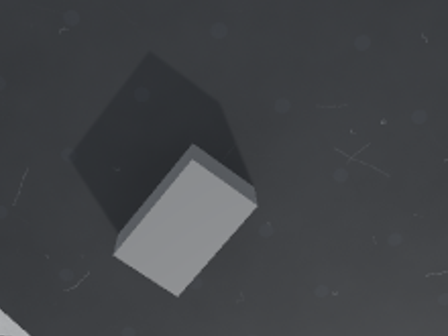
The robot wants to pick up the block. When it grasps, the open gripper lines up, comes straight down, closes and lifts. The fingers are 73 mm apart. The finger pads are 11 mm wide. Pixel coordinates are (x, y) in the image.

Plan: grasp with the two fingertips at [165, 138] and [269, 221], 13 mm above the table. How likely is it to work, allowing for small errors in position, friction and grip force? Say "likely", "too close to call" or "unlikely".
likely
